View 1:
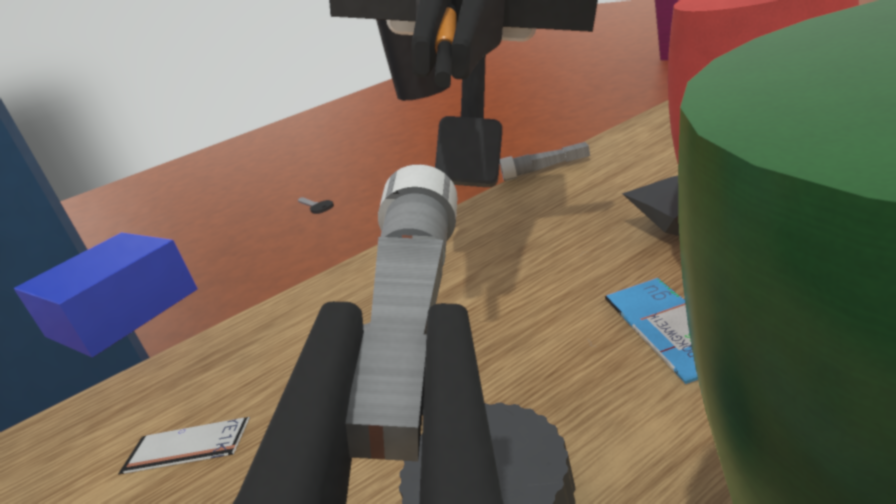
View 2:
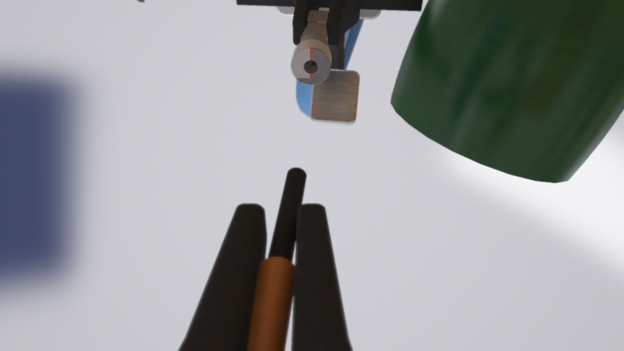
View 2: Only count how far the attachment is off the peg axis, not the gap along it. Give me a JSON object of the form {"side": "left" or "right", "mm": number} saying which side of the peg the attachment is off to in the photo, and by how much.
{"side": "left", "mm": 3.2}
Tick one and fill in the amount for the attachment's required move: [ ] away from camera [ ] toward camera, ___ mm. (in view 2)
Toward camera, 1.4 mm
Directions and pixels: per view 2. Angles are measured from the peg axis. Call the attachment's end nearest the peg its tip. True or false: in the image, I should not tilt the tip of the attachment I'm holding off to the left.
False
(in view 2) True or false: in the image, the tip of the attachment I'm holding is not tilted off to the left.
True
